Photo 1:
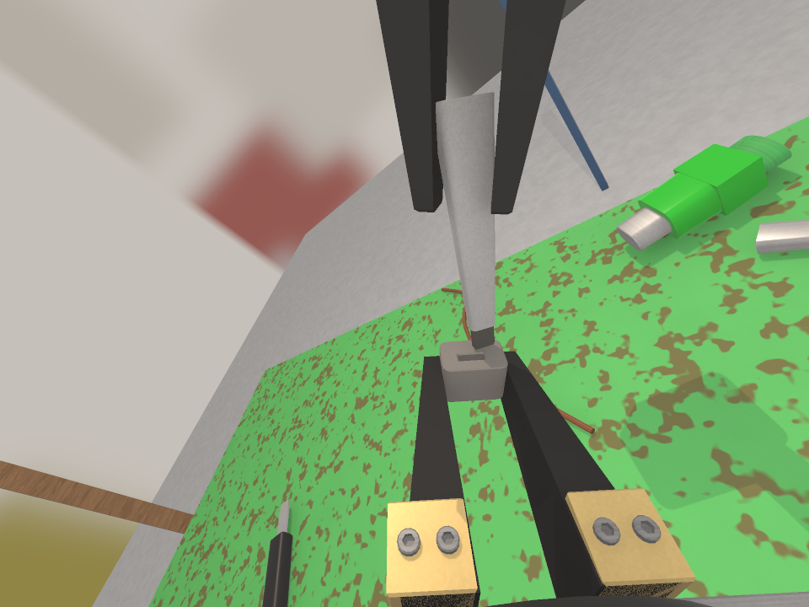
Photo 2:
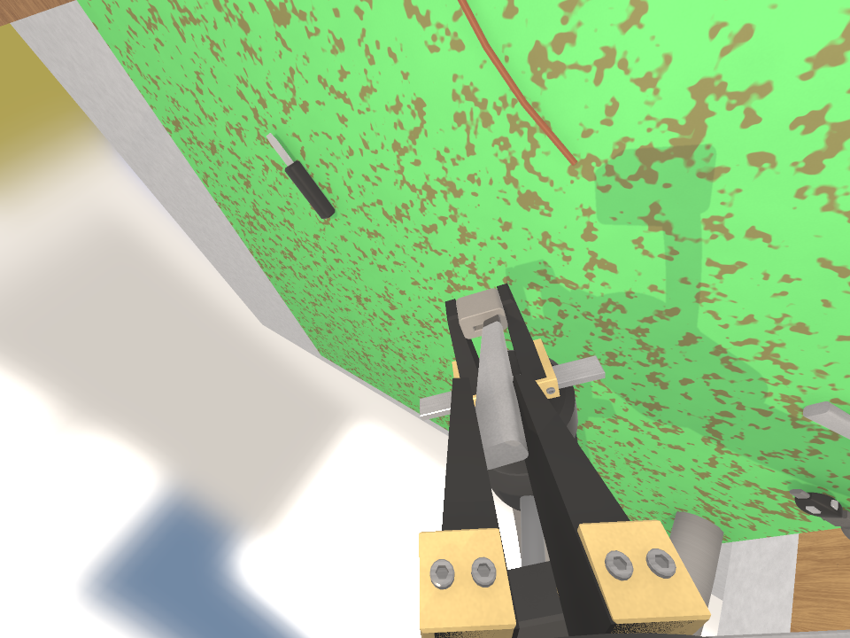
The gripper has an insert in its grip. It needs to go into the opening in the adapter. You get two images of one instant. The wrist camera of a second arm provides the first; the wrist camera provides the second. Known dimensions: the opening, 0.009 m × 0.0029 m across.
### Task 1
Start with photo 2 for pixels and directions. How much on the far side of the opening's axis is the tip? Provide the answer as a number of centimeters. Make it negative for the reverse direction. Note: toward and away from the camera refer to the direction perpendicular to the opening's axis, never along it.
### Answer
-0.45
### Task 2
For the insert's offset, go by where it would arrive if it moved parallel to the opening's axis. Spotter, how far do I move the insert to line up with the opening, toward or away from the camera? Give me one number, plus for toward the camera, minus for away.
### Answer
-4.5 mm
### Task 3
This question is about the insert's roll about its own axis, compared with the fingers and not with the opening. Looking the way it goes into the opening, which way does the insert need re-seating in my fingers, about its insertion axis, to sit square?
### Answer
Clockwise
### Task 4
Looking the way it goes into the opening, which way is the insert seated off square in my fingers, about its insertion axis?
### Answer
Counterclockwise
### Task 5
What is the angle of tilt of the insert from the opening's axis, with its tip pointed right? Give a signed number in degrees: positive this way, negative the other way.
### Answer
6
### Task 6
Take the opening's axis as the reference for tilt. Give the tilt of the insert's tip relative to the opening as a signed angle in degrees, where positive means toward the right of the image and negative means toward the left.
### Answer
+6°
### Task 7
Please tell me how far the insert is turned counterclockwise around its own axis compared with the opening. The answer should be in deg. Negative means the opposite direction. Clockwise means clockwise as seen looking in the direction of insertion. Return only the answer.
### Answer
15
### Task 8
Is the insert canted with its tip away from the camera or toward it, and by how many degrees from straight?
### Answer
Tip away from the camera, 11°
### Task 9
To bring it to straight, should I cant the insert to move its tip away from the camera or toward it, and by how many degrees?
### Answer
Tip toward the camera, 11°
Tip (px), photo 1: (483, 346)
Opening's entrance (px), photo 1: (471, 356)
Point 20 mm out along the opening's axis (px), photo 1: (474, 310)
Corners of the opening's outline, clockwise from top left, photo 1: (457, 354), (483, 352), (485, 358), (458, 360)
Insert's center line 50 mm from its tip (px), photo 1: (470, 202)
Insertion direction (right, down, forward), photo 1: [0.06, 0.81, 0.58]
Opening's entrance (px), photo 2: (483, 326)
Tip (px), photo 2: (491, 318)
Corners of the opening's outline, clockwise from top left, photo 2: (473, 327), (491, 322), (492, 326), (474, 331)
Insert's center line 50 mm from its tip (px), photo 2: (495, 392)
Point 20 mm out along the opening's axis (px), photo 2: (490, 357)
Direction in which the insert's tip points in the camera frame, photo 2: [0.13, -0.53, 0.84]
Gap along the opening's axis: 0.06 cm
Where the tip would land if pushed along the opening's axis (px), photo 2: (491, 317)
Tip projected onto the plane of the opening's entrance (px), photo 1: (483, 347)
